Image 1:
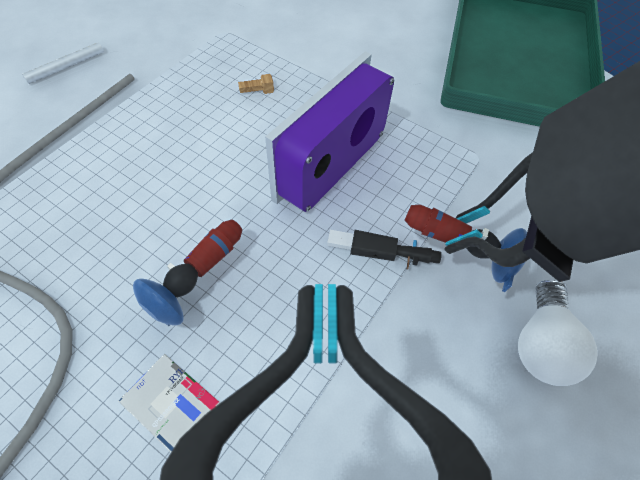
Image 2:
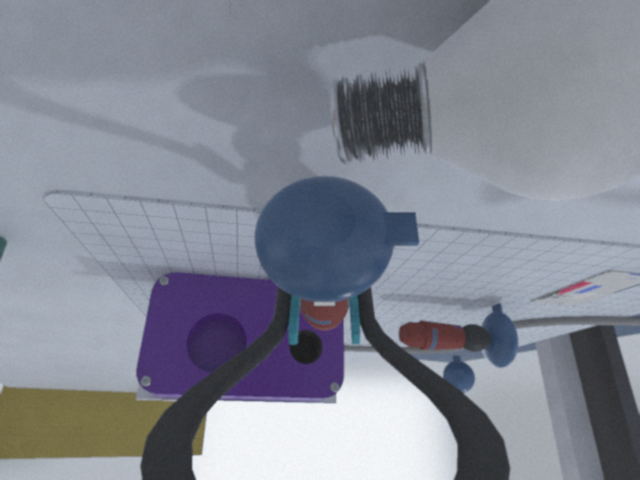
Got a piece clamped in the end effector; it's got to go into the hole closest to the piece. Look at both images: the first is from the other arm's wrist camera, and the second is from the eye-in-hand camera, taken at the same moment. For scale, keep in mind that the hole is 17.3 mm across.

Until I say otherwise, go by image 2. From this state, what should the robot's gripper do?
Swing the piece's back end 13° right and 4° down in the image, pivoting on its tip. Shift the piece 4.5 mm right and 2.1 mm down in the image. Then guide it straight in.
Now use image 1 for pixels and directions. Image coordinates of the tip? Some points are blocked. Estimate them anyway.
x=407, y=212
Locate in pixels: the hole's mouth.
x=322, y=166
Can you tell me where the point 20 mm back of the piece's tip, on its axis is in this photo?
x=438, y=225
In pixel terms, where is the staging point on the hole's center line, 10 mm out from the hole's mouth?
x=335, y=173
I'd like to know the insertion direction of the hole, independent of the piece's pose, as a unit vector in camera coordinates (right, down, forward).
[-0.79, -0.53, 0.30]
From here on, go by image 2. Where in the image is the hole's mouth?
x=306, y=346
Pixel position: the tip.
x=324, y=314
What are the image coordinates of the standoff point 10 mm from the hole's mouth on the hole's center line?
x=309, y=343
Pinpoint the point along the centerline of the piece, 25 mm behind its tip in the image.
x=324, y=291
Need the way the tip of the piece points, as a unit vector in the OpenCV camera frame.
[0.01, 0.48, 0.88]
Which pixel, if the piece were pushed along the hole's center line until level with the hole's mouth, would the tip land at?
x=297, y=342
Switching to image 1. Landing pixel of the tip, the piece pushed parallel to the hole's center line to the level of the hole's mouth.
x=326, y=164
